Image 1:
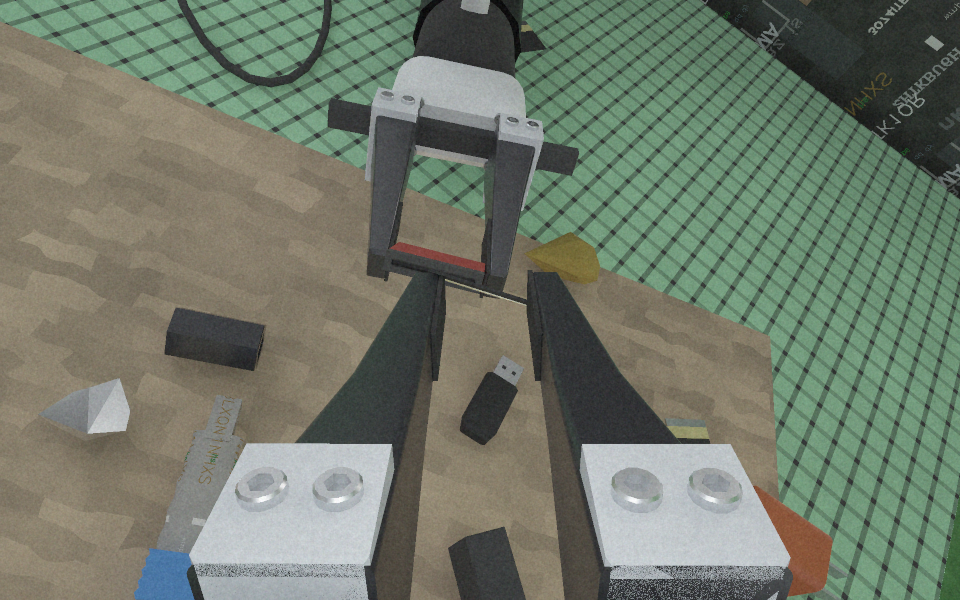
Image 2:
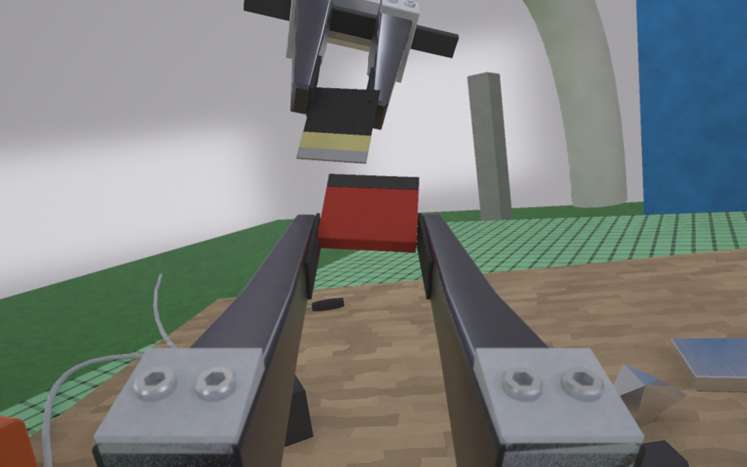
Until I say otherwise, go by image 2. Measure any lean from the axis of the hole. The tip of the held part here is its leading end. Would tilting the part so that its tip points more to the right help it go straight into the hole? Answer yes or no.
yes
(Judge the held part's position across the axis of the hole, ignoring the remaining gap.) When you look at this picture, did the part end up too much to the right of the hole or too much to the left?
left
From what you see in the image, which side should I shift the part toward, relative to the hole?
The right
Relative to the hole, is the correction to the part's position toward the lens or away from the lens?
Toward the lens
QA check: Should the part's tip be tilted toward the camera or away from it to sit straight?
The tip should be tilted 12° toward the camera.
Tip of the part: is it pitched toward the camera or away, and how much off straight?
Away, 12°
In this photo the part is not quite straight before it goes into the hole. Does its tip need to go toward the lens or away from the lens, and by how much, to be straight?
Toward the lens, 12°
